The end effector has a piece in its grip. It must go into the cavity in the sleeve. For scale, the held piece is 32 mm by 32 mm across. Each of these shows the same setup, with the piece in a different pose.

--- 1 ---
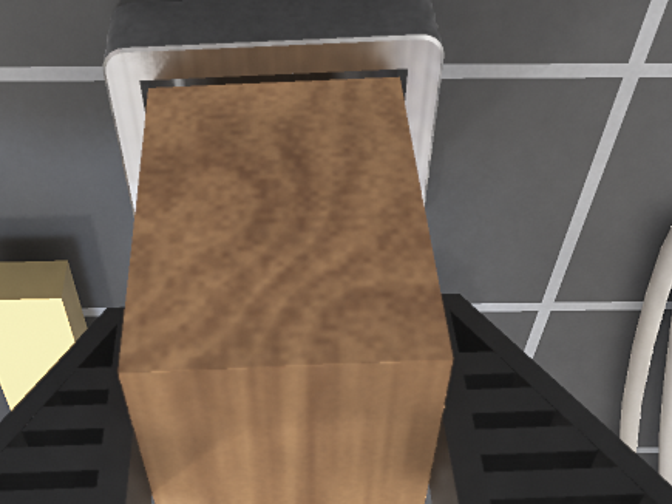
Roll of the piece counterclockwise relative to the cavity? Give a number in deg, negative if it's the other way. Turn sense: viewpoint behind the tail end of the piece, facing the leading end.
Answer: 0

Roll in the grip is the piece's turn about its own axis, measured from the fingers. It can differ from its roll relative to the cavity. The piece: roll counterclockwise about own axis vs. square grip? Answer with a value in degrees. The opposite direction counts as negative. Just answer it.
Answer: 0

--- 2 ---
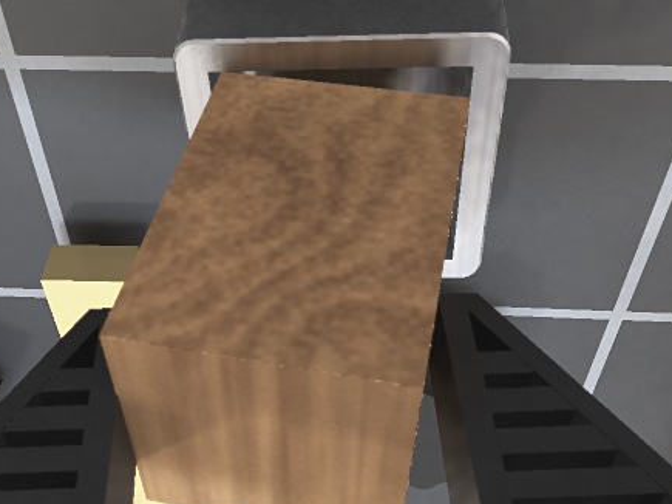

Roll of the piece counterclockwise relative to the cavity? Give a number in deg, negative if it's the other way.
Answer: -3

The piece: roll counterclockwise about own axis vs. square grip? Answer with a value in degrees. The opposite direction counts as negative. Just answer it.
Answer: 0

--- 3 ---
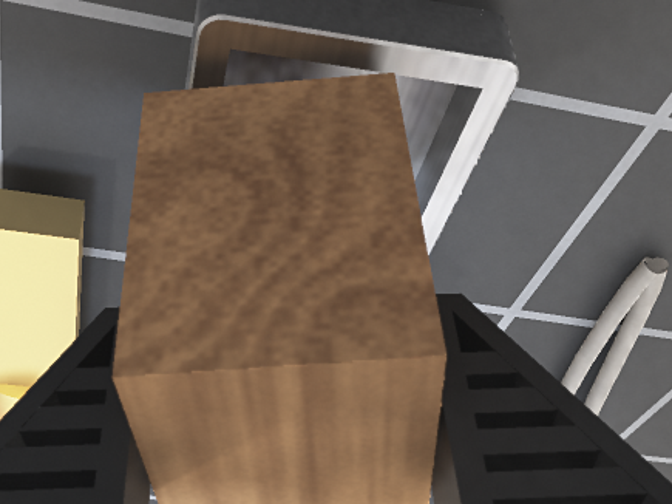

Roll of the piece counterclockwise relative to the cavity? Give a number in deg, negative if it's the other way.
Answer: 15

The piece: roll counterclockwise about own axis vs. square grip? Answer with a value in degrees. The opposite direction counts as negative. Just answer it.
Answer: 2

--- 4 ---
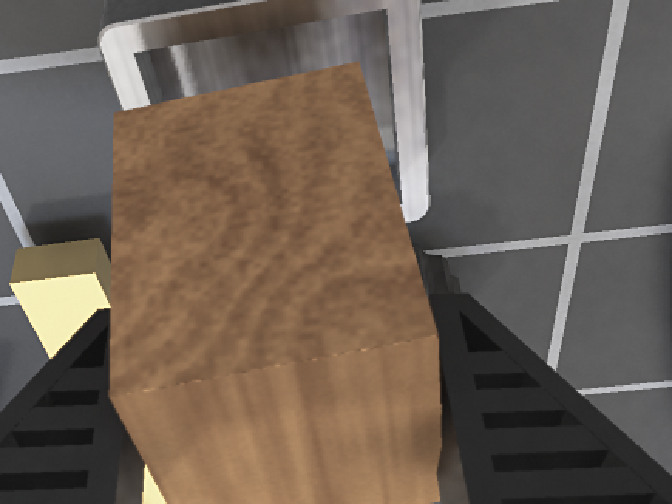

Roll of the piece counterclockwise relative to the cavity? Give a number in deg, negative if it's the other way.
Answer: 0

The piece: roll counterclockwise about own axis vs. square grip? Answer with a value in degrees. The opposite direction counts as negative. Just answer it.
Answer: 8

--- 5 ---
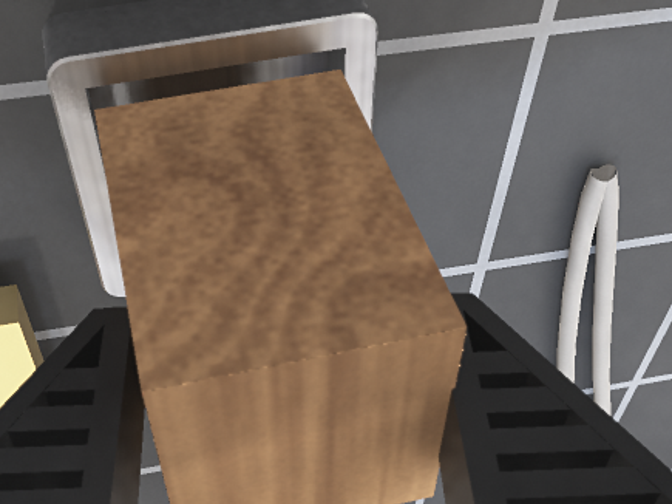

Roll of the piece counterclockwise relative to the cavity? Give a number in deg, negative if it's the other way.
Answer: 0

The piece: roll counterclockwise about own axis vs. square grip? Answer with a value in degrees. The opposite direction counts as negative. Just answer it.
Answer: 0

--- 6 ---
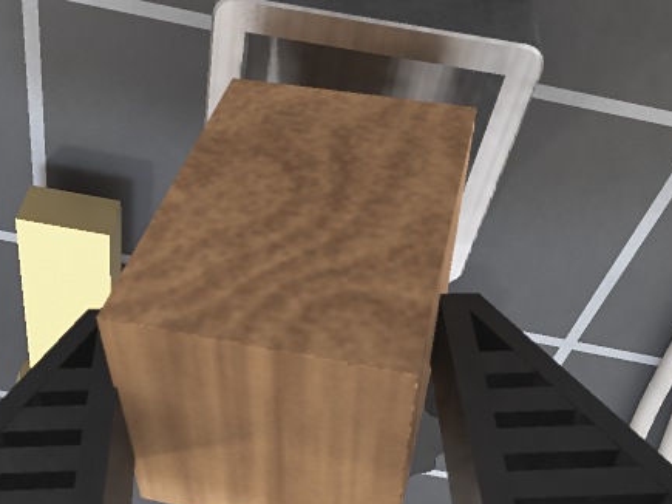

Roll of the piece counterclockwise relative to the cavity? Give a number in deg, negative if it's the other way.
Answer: 9

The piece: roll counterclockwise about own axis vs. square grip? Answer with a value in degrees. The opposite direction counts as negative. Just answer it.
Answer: -1

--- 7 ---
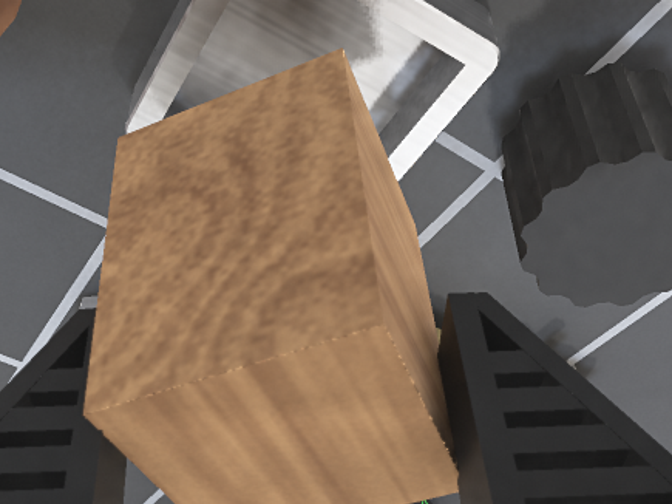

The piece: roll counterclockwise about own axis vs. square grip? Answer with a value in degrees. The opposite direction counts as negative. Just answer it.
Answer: 21

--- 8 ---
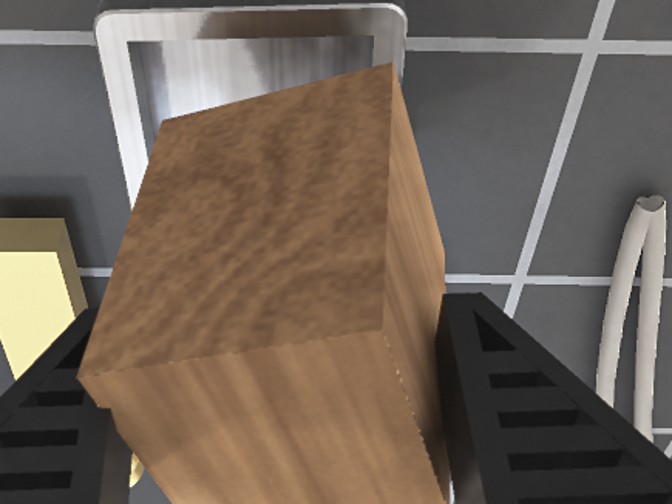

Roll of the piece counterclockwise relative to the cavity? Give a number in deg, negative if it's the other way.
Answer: 17

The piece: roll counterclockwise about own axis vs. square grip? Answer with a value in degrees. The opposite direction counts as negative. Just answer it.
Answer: 17
